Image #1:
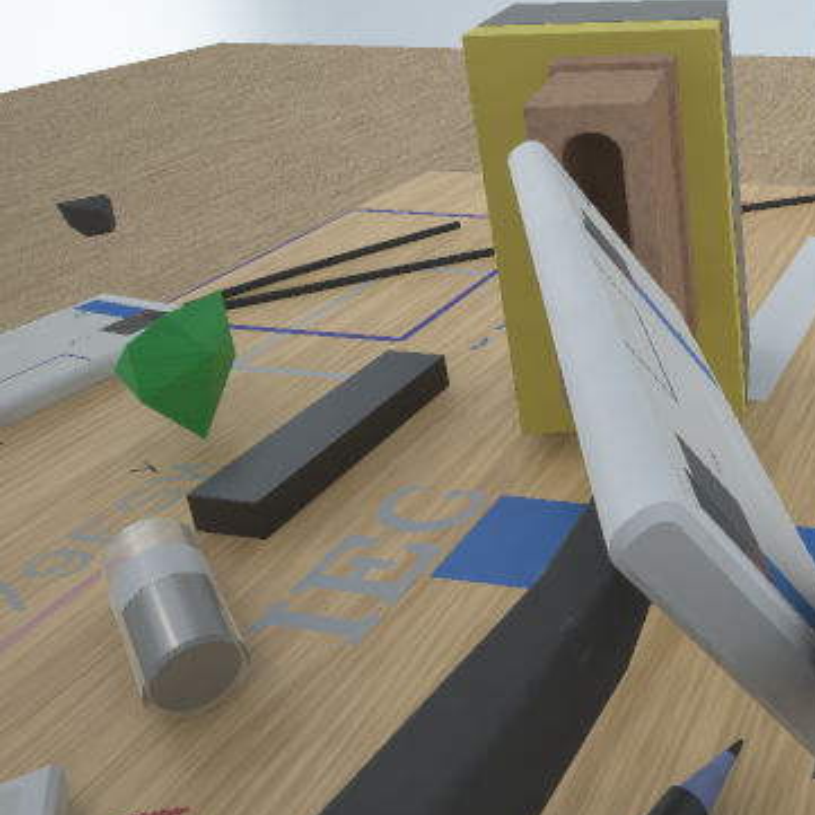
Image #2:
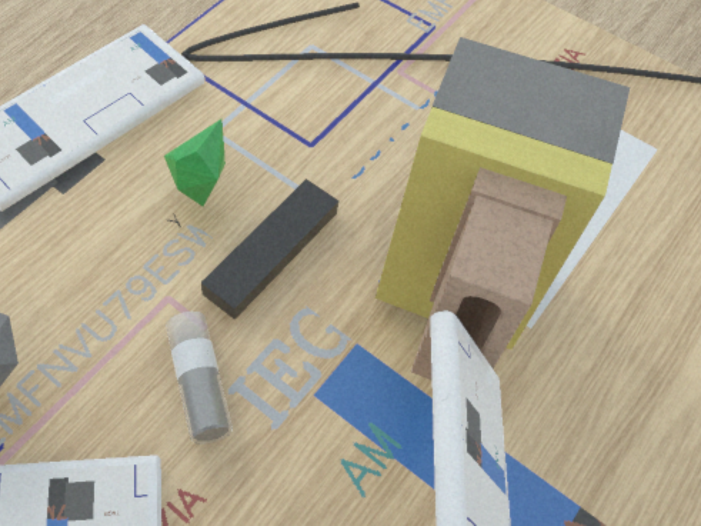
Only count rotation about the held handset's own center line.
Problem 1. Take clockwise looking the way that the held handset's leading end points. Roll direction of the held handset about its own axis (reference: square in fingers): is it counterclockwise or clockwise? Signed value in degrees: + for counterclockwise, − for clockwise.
29
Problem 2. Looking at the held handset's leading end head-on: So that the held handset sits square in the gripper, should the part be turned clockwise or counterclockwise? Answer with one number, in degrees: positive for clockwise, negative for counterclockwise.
-29
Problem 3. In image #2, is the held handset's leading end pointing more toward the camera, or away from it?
Away
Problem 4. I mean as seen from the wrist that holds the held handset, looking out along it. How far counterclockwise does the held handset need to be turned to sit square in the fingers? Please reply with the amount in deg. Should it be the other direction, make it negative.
-29
